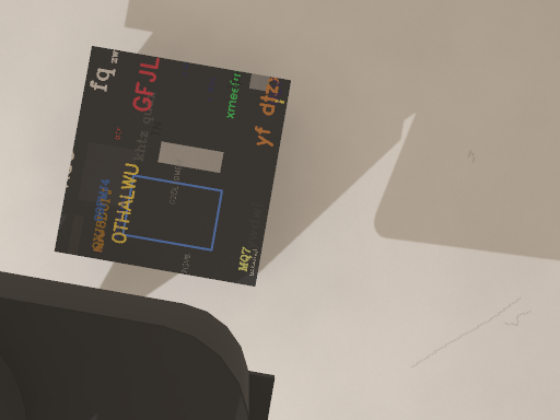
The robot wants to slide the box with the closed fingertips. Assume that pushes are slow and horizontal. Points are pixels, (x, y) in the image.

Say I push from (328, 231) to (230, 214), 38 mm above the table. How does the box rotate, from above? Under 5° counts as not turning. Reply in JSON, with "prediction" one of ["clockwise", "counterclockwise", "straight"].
{"prediction": "clockwise"}
